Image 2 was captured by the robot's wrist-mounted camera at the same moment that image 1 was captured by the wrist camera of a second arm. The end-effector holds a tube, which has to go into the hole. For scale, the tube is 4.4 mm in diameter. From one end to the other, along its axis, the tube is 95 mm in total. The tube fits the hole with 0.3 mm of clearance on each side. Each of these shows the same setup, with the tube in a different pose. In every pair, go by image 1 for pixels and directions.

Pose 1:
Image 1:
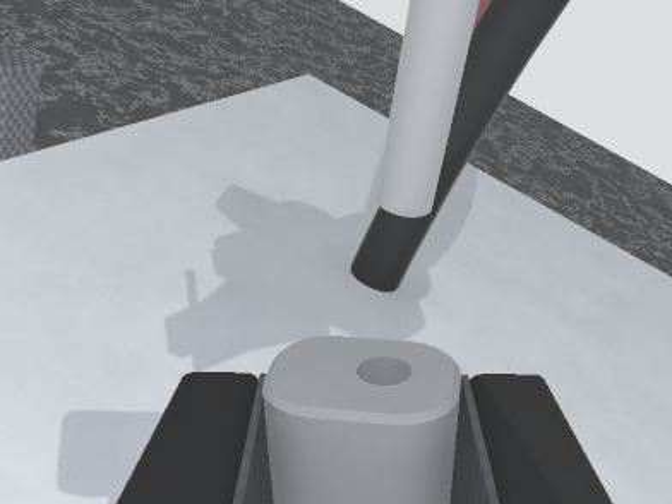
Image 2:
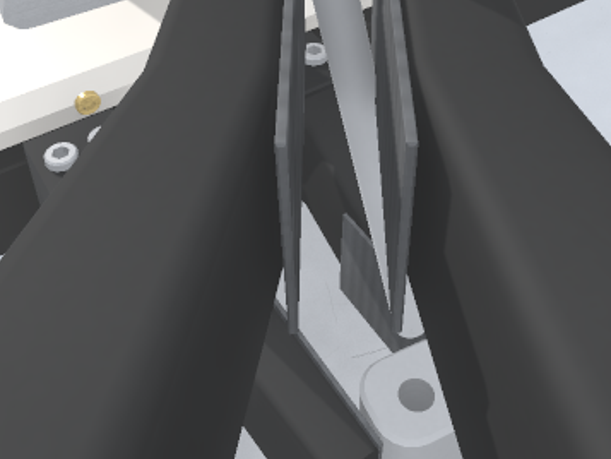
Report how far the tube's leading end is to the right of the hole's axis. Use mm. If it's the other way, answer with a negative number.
1.3
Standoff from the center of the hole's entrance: 15.4 mm

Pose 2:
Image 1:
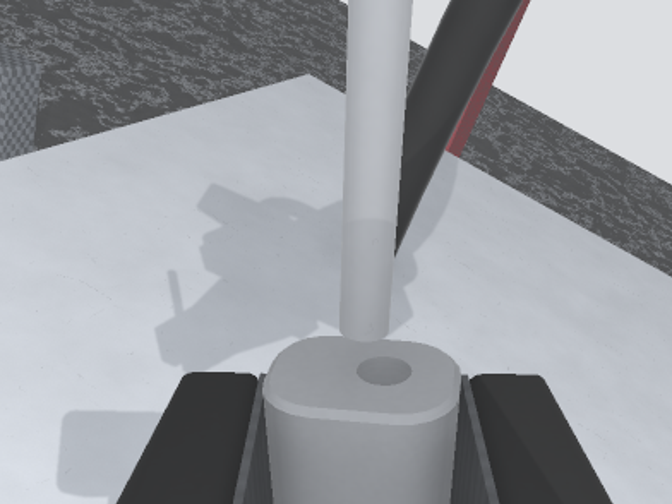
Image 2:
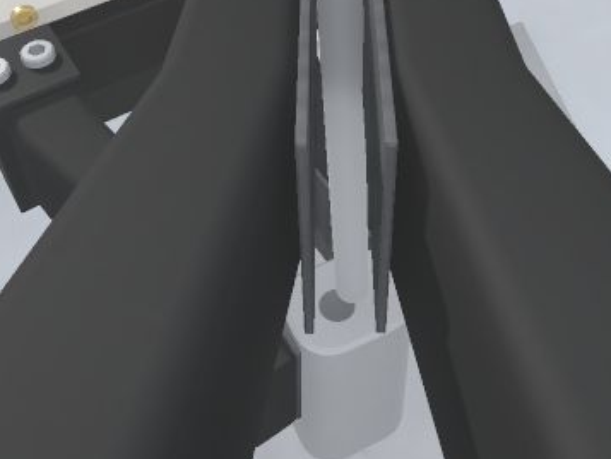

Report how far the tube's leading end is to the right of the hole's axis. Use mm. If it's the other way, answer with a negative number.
-1.9
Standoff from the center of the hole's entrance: 3.6 mm

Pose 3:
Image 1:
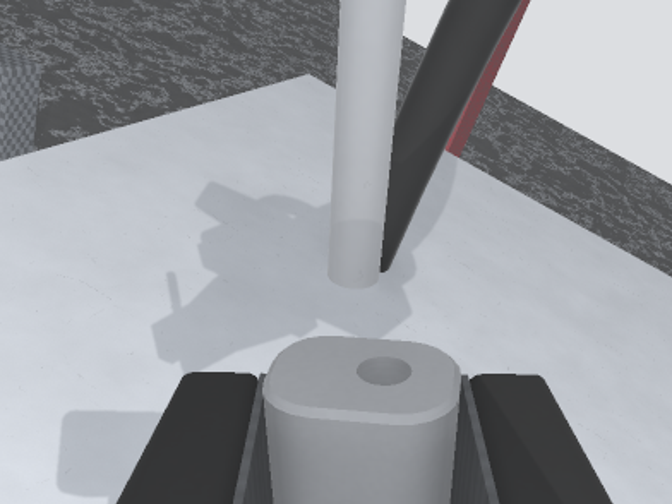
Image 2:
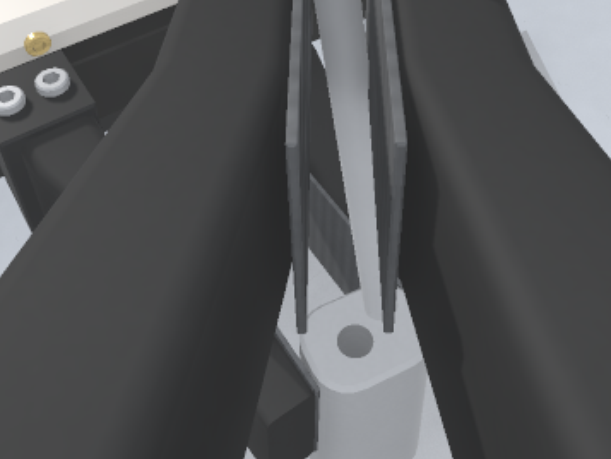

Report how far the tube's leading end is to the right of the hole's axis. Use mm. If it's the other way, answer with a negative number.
-2.8
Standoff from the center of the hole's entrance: 8.4 mm
